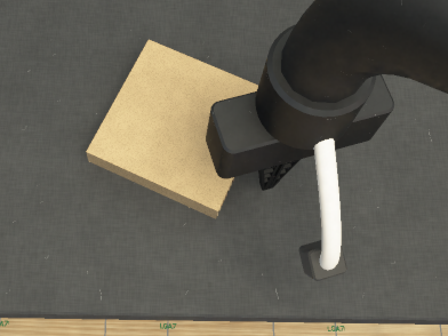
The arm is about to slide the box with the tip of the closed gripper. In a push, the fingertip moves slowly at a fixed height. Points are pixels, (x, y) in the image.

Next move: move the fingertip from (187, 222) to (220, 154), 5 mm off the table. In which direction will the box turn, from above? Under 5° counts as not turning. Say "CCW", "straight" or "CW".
CCW
